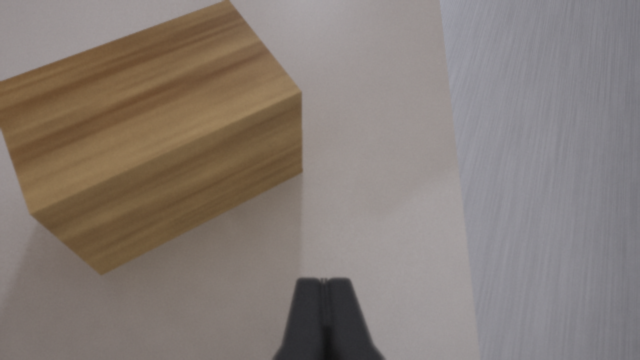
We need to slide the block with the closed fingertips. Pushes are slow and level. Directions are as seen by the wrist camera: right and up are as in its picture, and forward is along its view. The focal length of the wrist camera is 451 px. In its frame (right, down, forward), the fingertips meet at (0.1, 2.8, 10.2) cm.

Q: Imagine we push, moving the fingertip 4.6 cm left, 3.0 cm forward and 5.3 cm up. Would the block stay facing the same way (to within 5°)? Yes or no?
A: No
